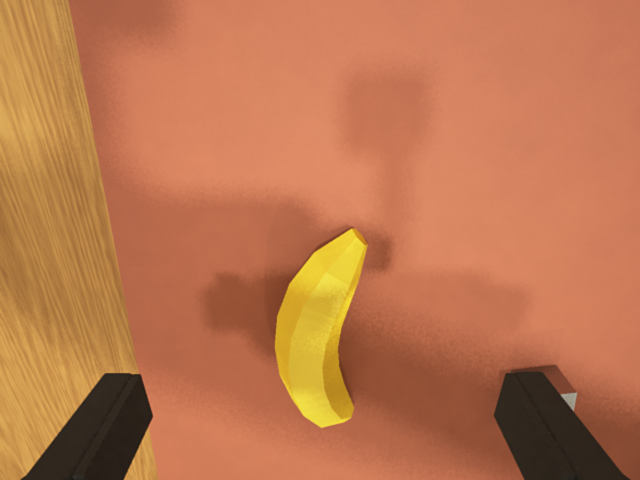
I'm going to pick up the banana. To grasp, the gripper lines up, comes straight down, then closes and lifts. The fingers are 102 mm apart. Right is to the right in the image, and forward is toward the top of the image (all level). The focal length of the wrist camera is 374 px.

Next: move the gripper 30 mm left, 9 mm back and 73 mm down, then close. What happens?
It's held firmly, and lifts cleanly.

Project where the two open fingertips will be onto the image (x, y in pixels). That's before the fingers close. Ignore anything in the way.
(153, 285) and (367, 284)

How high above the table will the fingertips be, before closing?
7 mm

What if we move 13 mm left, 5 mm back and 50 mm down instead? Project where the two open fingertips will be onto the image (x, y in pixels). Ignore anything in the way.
(170, 306) and (414, 305)

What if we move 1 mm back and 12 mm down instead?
(164, 368) and (481, 366)
